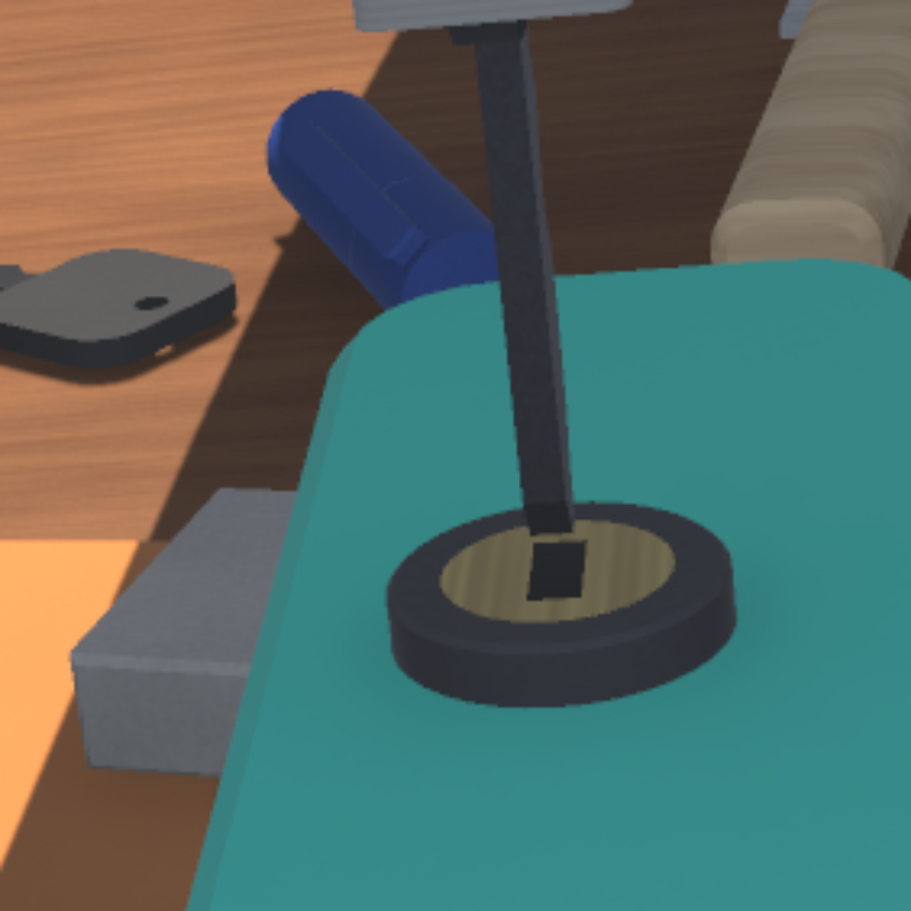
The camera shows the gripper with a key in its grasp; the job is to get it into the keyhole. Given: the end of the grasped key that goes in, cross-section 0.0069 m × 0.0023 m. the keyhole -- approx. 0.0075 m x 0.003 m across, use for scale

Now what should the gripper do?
It's lined up and straight, so guide it straight in.

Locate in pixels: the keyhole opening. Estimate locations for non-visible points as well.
x=557, y=570

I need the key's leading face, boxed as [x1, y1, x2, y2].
[530, 517, 575, 535]

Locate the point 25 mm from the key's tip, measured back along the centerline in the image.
x=508, y=89

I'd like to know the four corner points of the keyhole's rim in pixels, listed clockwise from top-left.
x=534, y=543, x=587, y=540, x=581, y=598, x=526, y=601

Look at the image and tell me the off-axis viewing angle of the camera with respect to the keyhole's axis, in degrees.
65°

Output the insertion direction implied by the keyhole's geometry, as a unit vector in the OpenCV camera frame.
[0.13, 0.89, 0.43]

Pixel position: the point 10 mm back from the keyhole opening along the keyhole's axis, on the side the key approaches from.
x=540, y=402

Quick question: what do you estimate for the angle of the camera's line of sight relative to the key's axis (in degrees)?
66°

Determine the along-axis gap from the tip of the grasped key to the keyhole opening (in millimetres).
2.7 mm

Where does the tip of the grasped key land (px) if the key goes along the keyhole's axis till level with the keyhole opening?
x=557, y=570

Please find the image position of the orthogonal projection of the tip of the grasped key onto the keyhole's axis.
x=552, y=526
